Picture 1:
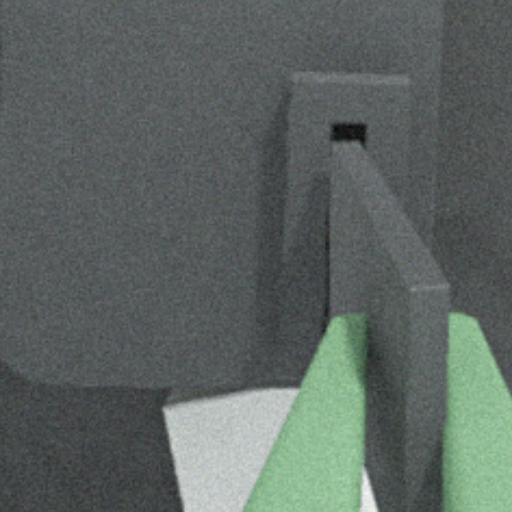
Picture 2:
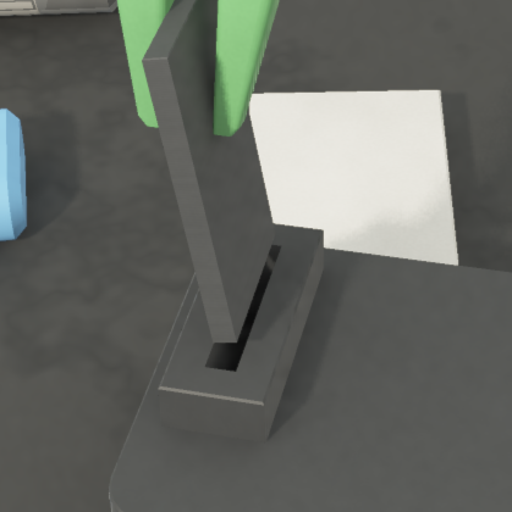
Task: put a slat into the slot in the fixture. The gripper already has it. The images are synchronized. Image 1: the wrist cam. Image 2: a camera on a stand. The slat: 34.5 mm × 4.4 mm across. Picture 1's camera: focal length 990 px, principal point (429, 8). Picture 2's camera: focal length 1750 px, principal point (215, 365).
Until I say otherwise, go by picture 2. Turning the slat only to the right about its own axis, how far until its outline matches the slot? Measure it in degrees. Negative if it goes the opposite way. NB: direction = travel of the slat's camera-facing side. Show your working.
Across its tip, its midline runs from (234, 287) to (257, 286)
Matched to the slot, that would run from (234, 286) to (257, 286)
So it's rolled about 2° to the right
Final answer: -2
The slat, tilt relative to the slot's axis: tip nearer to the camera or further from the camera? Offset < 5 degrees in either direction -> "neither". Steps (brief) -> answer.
If it were straight, the slat would be seen about 49° from end-on
It's seen about 56° from end-on
Its rear end leans 56 - 49 = 7° further from the camera, so its tip points nearer to the camera
Final answer: nearer
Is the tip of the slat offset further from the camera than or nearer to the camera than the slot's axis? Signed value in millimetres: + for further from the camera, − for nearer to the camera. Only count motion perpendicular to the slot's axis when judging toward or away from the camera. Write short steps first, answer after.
Picture 2: tip at (245, 286), slot at (244, 304)
Picture 1: tip at (343, 246), slot at (344, 231)
Let g be the gap along the axis, d the offset away from picture 2's camera, and s the offset to the right in picture 2
s ≈ 0.4 mm
In picture 2 it looks 3.2 mm out along the axis: 0.74 g + 0.67 d = 3.2
In picture 1 it looks 2.3 mm out along the axis: 0.27 g + 0.91 d + 0.31 s = 2.3
Solving: g = 3.0 mm, d = 1.5 mm
Final answer: 1.5
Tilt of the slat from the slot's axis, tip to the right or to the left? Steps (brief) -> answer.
Tip at (245, 286)
50 mm back along its center line: (190, 50)
If it were straight, that would be at (235, 63)
The difference has a component of 45.0 px to the left
At about 5.93 px/mm, that's 45.0 / 5.93 = 7.6 mm
Its rear end leans asin(7.6 / 50) = 9° that way, so its tip points to the right
Final answer: right
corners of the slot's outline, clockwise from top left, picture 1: (330, 121), (366, 123), (357, 339), (321, 338)
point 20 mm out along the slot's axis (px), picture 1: (340, 269)
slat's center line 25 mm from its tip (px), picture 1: (370, 311)
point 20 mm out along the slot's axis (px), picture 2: (240, 221)
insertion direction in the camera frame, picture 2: [0.05, 0.72, 0.69]
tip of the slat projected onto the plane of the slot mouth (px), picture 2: (246, 298)
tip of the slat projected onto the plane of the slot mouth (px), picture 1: (344, 240)
